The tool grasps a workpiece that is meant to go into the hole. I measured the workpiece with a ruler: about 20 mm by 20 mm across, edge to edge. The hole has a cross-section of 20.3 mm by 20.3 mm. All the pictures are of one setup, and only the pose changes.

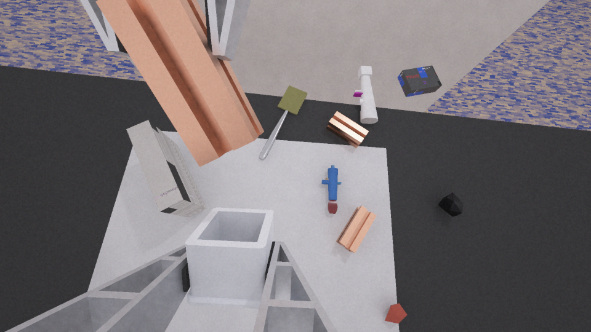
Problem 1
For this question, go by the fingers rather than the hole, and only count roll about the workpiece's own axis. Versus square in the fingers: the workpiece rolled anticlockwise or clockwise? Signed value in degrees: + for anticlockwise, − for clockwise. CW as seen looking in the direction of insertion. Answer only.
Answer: 0.3

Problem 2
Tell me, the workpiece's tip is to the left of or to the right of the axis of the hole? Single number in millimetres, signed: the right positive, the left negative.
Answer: 1
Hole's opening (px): (235, 224)
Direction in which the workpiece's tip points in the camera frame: [0.43, 0.86, 0.26]

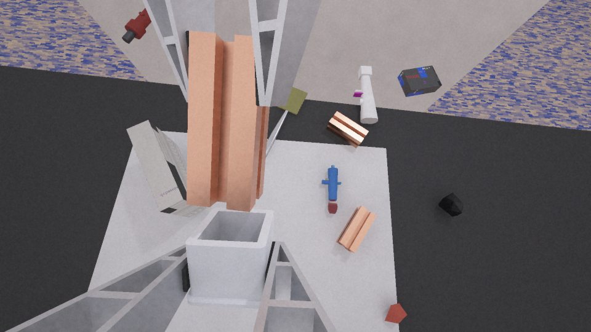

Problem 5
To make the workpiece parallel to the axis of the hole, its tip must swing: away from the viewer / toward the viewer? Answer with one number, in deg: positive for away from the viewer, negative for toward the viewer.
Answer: 4.8

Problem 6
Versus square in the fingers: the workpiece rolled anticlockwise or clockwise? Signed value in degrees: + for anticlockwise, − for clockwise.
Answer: 24.6

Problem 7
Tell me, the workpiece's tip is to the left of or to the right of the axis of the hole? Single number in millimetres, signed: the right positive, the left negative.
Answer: -2
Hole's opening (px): (235, 224)
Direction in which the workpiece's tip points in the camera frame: [-0.10, 0.98, 0.18]

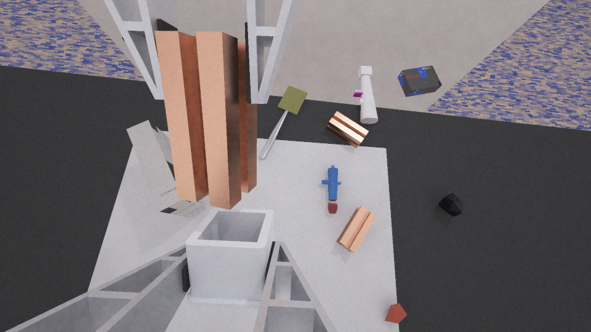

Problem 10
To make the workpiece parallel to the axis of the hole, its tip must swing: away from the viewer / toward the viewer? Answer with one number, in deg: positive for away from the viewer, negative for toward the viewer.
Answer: -4.8

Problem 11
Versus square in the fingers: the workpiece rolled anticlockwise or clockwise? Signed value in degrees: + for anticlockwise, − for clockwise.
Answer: -14.2

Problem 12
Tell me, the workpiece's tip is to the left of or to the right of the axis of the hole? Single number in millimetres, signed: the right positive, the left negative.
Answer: -5
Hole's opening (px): (235, 224)
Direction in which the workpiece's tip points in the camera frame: [-0.07, 0.93, 0.35]

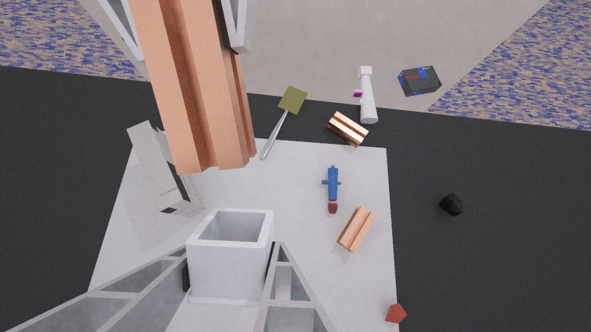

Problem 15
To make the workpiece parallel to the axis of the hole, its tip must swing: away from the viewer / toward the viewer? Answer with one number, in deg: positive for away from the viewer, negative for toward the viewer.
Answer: 3.3

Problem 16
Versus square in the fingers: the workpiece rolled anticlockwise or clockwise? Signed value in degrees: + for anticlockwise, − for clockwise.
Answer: 0.0

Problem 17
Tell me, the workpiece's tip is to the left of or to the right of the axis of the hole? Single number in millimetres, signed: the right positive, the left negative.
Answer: -4
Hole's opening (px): (235, 224)
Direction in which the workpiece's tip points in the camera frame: [0.12, 0.96, 0.27]

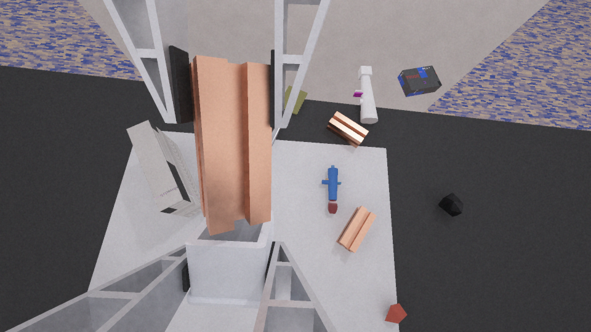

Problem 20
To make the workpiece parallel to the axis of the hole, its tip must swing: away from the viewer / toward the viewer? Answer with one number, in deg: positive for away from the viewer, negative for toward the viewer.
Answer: 0.0

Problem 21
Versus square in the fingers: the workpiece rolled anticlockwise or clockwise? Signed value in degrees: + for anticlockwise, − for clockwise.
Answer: 30.9

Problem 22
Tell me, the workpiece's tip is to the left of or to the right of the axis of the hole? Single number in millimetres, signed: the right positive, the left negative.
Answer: 0
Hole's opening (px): (235, 224)
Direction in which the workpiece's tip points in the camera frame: [-0.04, 0.96, 0.28]

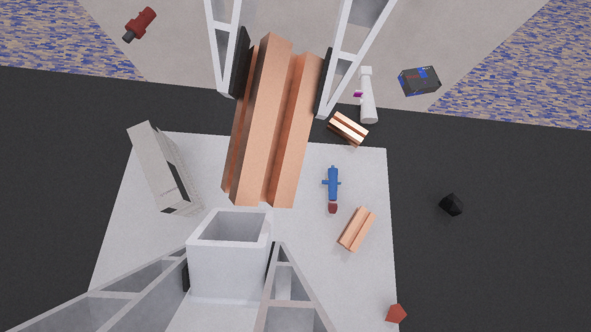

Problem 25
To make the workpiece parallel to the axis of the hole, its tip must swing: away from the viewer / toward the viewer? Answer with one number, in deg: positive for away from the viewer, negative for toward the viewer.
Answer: 8.2

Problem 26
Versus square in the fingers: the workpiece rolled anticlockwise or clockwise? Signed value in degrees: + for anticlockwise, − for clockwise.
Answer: 30.2

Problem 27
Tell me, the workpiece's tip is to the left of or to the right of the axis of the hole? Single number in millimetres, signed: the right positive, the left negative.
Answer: 7
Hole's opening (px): (235, 224)
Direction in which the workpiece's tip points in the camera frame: [-0.22, 0.97, 0.09]

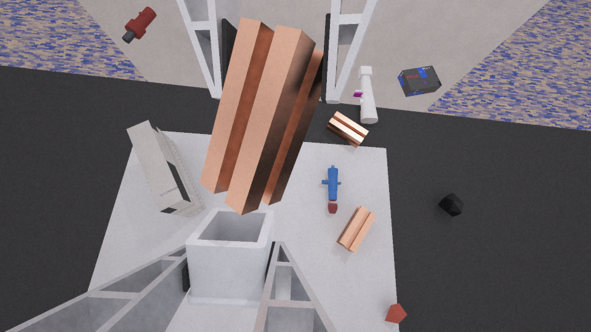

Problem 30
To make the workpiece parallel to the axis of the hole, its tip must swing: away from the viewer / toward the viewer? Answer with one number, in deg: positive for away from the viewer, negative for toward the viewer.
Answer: -6.2

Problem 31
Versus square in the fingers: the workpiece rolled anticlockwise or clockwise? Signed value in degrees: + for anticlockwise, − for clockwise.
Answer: -21.6

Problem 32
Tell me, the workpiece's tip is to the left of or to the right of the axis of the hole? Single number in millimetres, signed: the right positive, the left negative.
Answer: 3
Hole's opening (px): (235, 224)
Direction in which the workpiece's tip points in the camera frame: [-0.34, 0.89, 0.29]

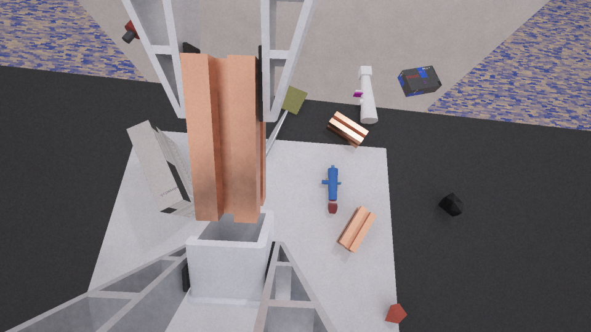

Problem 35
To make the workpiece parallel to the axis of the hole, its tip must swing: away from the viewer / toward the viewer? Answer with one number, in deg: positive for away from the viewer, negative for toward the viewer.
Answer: 0.0

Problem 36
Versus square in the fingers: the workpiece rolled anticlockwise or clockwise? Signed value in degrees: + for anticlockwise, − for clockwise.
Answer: 0.0

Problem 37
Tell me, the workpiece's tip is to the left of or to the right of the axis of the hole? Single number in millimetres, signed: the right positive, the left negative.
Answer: 0
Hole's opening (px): (235, 224)
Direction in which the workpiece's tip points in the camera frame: [-0.04, 0.96, 0.28]
